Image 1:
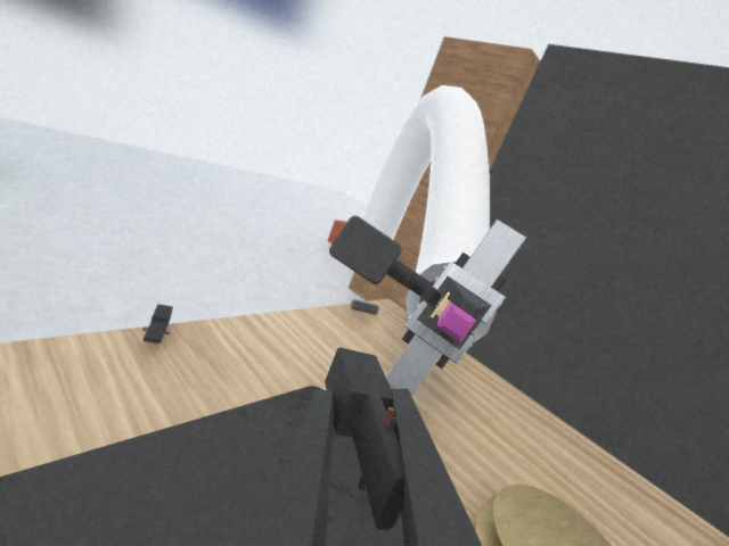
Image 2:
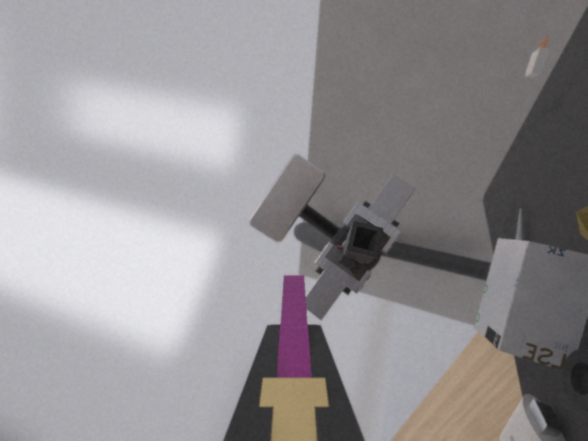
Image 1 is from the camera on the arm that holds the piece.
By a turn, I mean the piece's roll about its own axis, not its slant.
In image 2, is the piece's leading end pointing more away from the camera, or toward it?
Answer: toward
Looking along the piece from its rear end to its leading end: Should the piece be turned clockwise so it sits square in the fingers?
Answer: no
